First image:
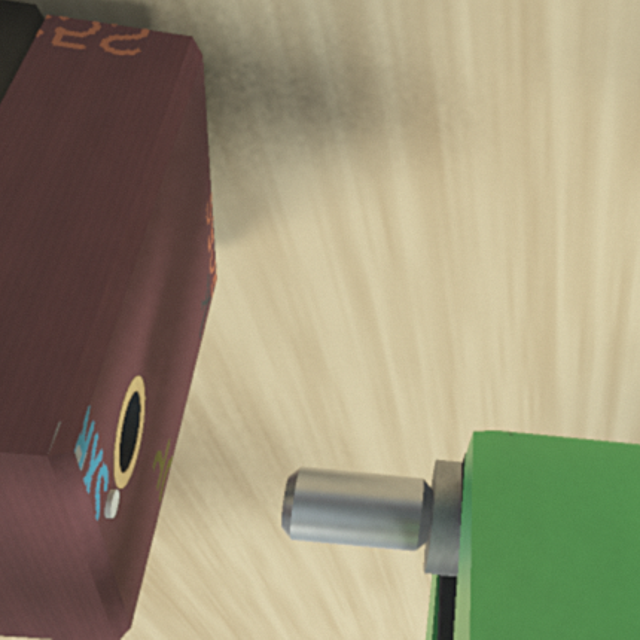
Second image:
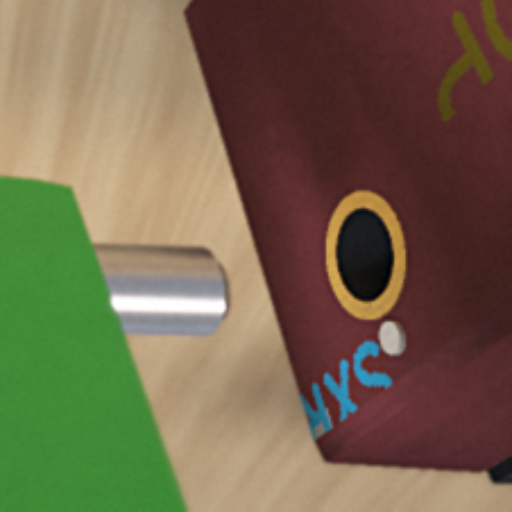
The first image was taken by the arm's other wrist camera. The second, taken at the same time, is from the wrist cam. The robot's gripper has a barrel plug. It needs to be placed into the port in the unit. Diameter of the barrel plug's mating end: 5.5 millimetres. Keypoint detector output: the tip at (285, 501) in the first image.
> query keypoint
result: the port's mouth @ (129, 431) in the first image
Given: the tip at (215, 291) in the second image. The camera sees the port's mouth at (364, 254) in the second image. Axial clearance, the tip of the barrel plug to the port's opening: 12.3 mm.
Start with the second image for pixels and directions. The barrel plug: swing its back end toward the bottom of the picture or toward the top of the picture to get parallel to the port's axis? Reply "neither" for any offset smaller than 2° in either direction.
Up
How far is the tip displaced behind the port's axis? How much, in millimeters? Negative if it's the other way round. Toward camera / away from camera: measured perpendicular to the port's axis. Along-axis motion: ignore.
-3
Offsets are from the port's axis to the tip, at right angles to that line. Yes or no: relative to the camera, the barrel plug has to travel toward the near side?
No
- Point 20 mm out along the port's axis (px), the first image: (392, 455)
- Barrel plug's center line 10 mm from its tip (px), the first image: (417, 514)
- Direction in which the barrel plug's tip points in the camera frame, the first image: [-0.99, -0.12, -0.08]
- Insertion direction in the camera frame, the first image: [-0.98, -0.12, -0.13]
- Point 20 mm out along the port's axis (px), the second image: (82, 228)
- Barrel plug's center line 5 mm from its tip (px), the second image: (139, 288)
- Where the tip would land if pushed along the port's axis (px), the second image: (393, 306)
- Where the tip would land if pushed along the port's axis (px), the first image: (116, 487)
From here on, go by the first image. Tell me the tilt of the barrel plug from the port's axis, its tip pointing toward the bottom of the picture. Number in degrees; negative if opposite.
-0.6
